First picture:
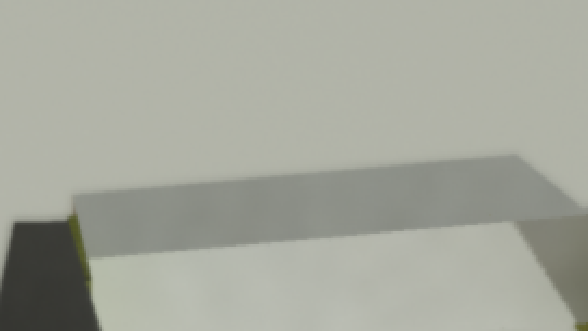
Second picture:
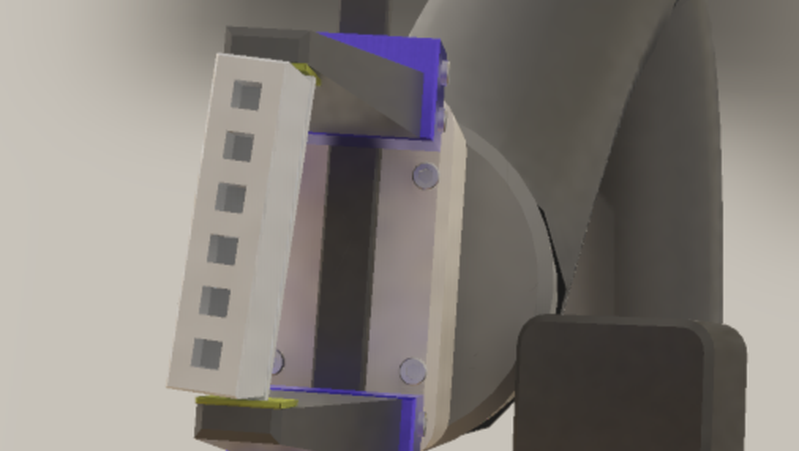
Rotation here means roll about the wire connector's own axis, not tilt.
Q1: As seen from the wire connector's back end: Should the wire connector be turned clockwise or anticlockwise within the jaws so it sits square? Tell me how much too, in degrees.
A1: clockwise, 4 deg

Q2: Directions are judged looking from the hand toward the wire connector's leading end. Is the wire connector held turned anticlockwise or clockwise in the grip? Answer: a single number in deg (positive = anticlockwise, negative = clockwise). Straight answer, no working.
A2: 4

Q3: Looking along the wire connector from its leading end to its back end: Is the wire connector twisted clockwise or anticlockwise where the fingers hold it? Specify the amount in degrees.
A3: clockwise, 4 deg

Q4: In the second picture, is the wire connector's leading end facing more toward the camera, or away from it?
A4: toward

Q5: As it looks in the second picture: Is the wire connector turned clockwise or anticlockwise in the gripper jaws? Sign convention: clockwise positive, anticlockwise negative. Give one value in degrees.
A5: 4
